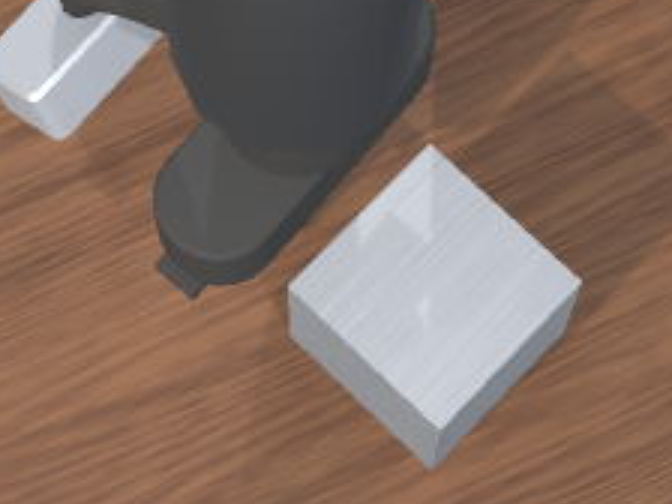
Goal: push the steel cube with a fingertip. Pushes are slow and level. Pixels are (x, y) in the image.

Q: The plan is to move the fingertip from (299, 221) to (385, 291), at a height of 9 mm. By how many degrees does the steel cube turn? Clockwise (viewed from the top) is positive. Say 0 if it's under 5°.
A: 0

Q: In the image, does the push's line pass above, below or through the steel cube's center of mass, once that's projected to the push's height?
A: Through it

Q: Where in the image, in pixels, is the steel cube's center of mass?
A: (430, 309)

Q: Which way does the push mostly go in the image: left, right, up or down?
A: right
